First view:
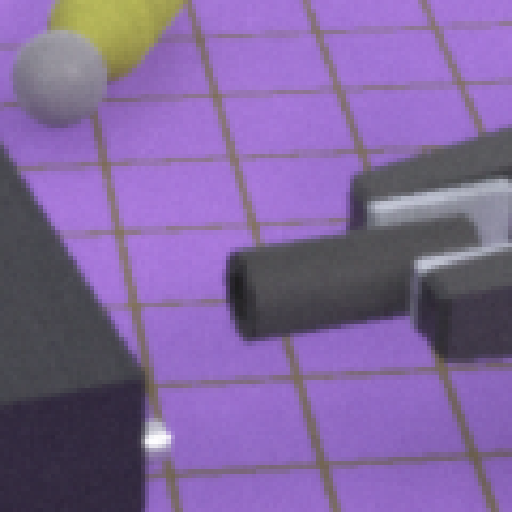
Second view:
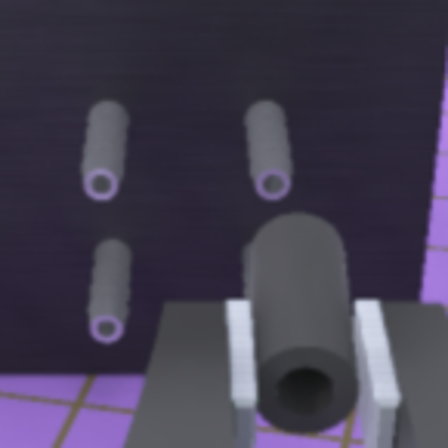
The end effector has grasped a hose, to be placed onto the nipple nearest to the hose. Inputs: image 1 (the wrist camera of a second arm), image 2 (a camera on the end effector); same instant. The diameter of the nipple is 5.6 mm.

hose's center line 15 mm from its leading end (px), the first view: (358, 277)
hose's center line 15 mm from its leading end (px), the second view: (300, 319)
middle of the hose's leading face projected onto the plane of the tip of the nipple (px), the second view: (287, 185)
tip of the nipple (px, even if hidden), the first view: (97, 332)
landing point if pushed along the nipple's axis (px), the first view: (91, 324)
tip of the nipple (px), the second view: (272, 184)

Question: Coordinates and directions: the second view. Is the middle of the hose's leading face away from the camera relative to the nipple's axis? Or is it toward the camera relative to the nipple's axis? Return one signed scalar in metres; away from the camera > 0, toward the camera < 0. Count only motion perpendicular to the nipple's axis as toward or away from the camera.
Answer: 0.000

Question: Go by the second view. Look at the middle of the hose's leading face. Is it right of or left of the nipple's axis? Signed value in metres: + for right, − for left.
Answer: +0.002

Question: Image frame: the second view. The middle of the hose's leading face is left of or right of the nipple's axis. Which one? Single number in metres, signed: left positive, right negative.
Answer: -0.002
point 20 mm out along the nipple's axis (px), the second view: (281, 260)
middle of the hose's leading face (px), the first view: (239, 296)
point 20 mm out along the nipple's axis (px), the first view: (259, 301)
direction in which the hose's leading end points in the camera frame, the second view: [0.04, -0.56, 0.82]

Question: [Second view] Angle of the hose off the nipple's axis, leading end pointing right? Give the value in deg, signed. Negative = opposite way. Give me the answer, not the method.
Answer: +2

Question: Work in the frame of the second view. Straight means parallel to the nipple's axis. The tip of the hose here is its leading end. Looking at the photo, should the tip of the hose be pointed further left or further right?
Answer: It should be pointed further left.
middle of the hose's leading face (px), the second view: (296, 253)
